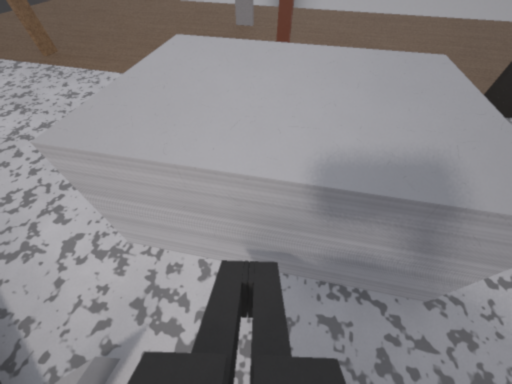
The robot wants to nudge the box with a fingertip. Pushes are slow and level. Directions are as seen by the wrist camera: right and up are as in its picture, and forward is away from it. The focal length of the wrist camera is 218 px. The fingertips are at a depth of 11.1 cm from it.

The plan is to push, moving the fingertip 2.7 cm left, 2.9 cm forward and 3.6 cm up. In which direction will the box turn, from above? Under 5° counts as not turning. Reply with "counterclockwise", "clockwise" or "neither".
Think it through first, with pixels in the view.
The push goes from [249, 276] to [208, 202].
In the view, it goes mostly up.
The center of mass is at [284, 150]. Projected to the push's height, it's at [283, 155].
The push's line passes left of the center of mass.
Pushing up, left of the center of mass, turns it clockwise.
Answer: clockwise
